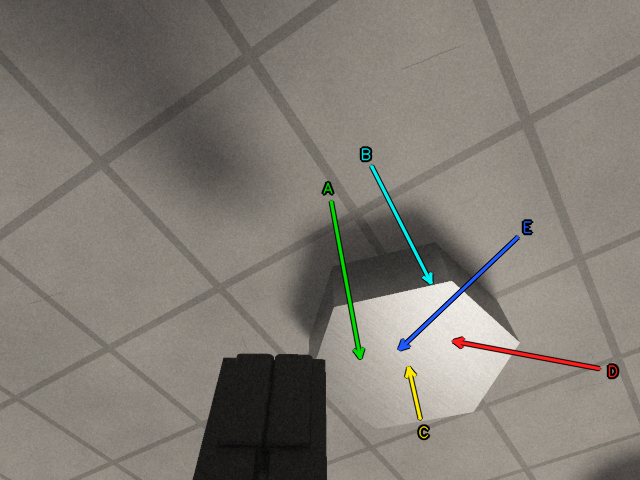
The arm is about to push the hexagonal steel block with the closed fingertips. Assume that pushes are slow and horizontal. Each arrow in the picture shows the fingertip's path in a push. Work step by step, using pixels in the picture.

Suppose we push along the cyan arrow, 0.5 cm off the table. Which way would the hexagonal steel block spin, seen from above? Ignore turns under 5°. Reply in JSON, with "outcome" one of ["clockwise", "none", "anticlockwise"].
Center of mass: (404, 341)
Path: (371, 166) to (430, 282)
Looking along the push, its line passes 1.8 cm left of the center of mass.
Pushing on the left turns it clockwise.
Answer: {"outcome": "clockwise"}
